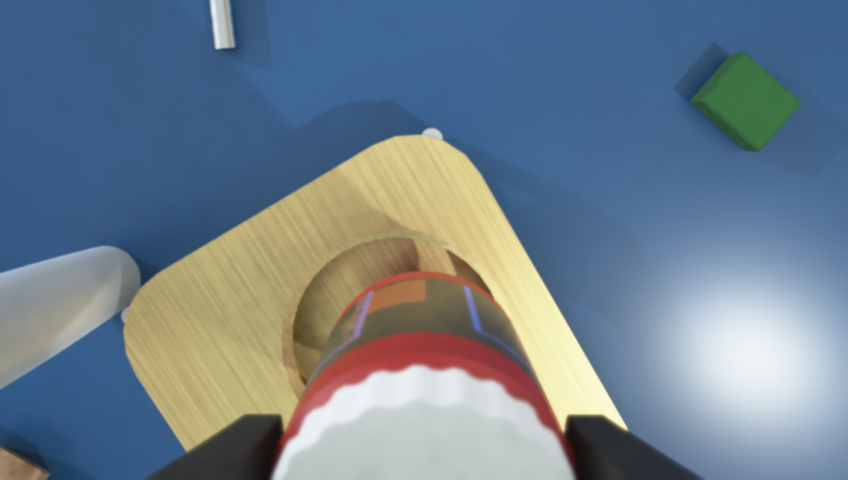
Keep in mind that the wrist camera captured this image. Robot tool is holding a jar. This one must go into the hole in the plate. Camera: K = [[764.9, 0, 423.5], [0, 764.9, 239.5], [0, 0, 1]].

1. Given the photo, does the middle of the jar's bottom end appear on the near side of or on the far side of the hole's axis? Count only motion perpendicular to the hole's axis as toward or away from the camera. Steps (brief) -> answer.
Leading end at [424, 366], hole at [397, 344]
Gap along the axis ≈ 18.0 mm
Pushed straight in, it lands at [424, 342]
Its miss has a component of 3.7 px to the near side
Scale that way ≈ 4.23 px/mm
Offset = 3.7 / 4.23 = 0.9 mm
Answer: Near side
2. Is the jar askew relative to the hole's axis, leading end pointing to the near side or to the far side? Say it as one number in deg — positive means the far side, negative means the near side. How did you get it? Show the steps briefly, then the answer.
If it were straight, the jar would be seen about 17° from end-on
It's seen about 17° from end-on
Its tail end leans 17 - 17 = 0°
Answer: 0
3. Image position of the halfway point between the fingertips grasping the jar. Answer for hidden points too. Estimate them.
[423, 469]
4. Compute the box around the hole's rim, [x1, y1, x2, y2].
[290, 239, 503, 445]
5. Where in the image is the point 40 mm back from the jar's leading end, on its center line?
[424, 444]
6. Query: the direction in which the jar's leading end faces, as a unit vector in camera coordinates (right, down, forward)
[0.00, -0.14, 0.99]
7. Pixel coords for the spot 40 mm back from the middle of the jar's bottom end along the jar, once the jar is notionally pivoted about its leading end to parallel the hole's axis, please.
[424, 444]
